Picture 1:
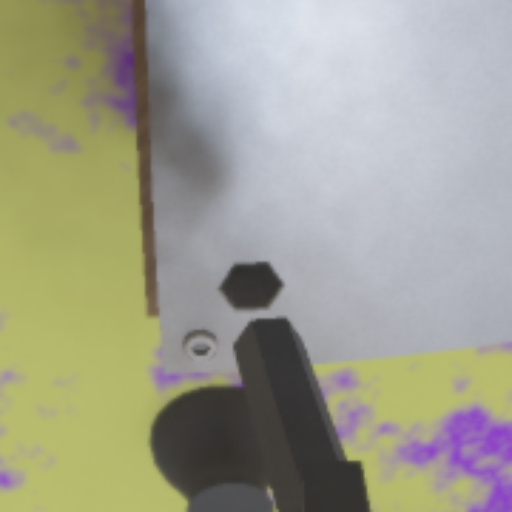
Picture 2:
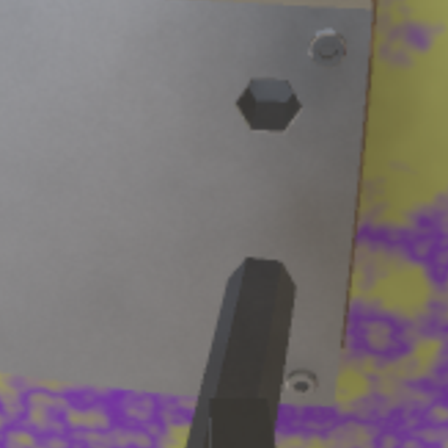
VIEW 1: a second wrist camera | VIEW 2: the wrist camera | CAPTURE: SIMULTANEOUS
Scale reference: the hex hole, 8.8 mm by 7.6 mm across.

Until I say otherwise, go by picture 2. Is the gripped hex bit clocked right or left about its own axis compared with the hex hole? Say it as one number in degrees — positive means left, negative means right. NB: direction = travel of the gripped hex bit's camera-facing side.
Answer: -2
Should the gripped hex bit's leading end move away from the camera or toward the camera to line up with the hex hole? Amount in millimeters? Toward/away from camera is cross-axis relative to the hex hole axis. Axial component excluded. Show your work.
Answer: Picture 2: leading end at [262, 280], hex hole at [268, 106]
Picture 1: leading end at [267, 340], hex hole at [251, 287]
Let g be the gap along the axis, d the offset away from picture 2's camera, and s the offset to the right in picture 2
s ≈ 1.8 mm
In picture 2 it looks 20.2 mm out along the axis: 0.45 g + 0.9 d - 0.01 s = 20.2
In picture 1 it looks 6.3 mm out along the axis: 0.56 g - 0.81 d - 0.18 s = 6.3
Solving: g = 25.7 mm, d = 9.6 mm
So: 9.6 mm toward
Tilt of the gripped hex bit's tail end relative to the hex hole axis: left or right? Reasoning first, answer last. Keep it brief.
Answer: Leading end at [262, 280]
10 mm back along its center line: [252, 334]
If it were straight, that would be at [256, 334]
The difference has a component of 4.5 px left
At about 9.42 px/mm, that's 4.5 / 9.42 = 0.5 mm
Its tail end leans asin(0.5 / 10) = 3° that way, so its leading end points right
So: left
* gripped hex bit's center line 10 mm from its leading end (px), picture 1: [284, 396]
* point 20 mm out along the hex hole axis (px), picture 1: [270, 376]
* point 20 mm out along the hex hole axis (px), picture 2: [258, 182]
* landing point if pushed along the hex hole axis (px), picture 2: [274, 170]
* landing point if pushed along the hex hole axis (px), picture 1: [241, 226]
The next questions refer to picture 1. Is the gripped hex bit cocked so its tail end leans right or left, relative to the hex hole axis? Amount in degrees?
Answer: 3° right
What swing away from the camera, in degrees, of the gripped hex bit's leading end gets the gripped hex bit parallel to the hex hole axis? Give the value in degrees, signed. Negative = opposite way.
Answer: 0
